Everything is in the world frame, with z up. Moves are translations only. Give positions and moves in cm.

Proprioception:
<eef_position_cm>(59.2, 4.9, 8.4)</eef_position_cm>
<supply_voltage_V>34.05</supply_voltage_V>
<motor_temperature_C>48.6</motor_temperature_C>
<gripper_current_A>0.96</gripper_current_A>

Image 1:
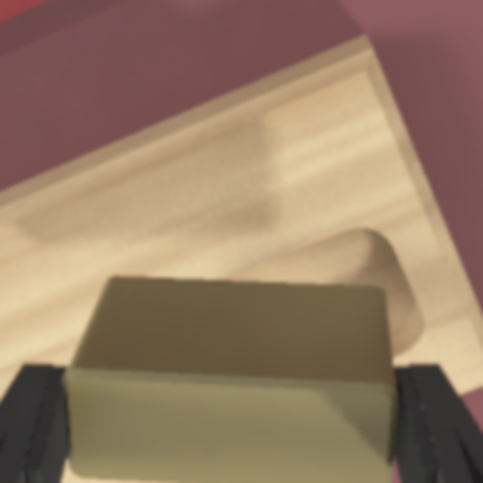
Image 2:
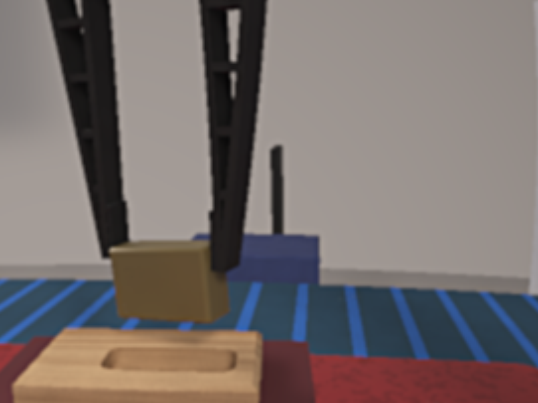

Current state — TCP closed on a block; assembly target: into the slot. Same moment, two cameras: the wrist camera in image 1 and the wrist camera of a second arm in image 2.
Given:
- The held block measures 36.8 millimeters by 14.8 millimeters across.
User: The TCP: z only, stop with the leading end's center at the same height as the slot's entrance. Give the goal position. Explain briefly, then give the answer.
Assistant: Now at (59.2, 4.9, 8.4)
Move by (0.0, 0.0, -1.2)
x: 59.2 + 0.0 = 59.2
y: 4.9 + 0.0 = 4.9
z: 8.4 - 1.2 = 7.2
So: (59.2, 4.9, 7.2)
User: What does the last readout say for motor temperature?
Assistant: 48.6 C
